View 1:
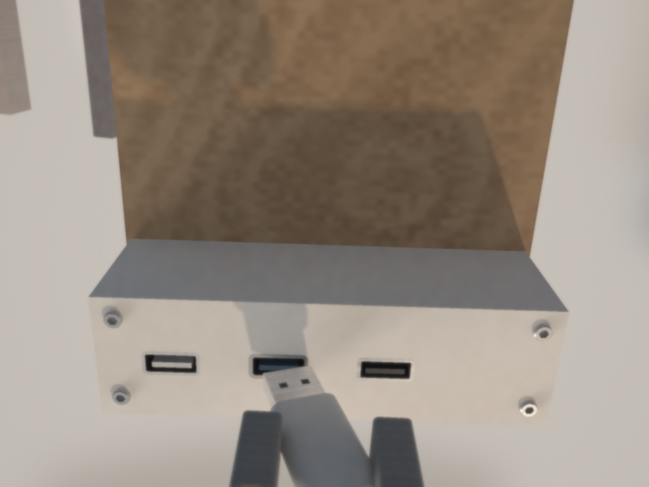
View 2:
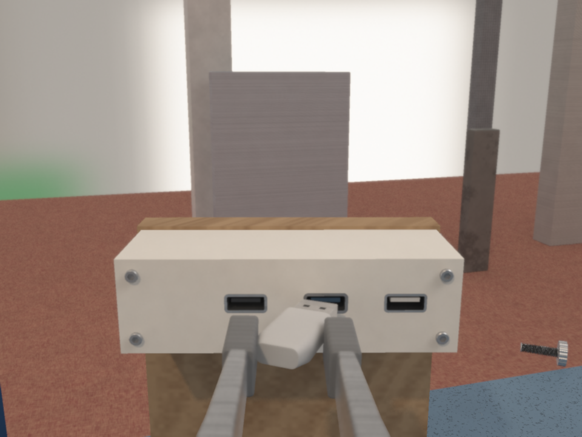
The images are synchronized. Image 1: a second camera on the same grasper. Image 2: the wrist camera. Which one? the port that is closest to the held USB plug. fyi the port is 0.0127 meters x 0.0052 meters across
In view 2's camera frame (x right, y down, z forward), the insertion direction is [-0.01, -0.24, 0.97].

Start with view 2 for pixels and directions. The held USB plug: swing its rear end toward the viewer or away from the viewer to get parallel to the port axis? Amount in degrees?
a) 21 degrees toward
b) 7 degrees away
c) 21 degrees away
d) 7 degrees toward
b
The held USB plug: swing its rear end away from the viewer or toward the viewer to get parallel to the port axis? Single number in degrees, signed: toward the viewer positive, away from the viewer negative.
-7
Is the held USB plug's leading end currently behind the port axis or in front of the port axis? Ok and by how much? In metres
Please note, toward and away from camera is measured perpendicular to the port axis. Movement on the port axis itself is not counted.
0.0004 m in front
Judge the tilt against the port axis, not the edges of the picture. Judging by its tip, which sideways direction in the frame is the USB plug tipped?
Right
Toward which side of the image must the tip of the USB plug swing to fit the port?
Left
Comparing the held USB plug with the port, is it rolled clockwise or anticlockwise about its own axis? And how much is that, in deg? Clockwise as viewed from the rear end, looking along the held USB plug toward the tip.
1 degree clockwise
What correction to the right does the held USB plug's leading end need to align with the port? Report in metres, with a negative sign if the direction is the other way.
0.0023
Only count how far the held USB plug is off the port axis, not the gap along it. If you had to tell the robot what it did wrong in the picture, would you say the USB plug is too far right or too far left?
I'd say it's too far left.
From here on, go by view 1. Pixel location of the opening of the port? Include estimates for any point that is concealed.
(278, 366)
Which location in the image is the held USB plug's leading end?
(286, 376)
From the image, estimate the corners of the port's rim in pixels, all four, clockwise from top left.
(252, 357), (304, 358), (304, 376), (252, 375)
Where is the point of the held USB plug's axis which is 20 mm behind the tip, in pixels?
(313, 433)
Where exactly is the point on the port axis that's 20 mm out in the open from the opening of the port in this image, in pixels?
(272, 419)
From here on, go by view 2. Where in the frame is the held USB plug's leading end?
(319, 308)
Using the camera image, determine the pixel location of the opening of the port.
(325, 303)
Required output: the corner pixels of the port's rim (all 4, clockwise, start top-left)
(306, 296), (345, 295), (344, 310), (306, 310)
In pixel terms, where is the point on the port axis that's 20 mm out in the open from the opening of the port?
(330, 329)
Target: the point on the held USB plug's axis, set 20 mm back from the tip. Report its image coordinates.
(299, 330)
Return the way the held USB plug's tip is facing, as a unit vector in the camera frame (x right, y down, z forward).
[0.33, -0.17, 0.93]
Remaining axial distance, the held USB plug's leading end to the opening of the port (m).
0.0039 m
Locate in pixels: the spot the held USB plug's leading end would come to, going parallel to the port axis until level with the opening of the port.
(318, 303)
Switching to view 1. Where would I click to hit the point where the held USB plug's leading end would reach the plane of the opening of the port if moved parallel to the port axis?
(287, 367)
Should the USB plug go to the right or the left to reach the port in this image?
The left
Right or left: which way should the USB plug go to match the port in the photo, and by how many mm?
Left, 2.3 mm
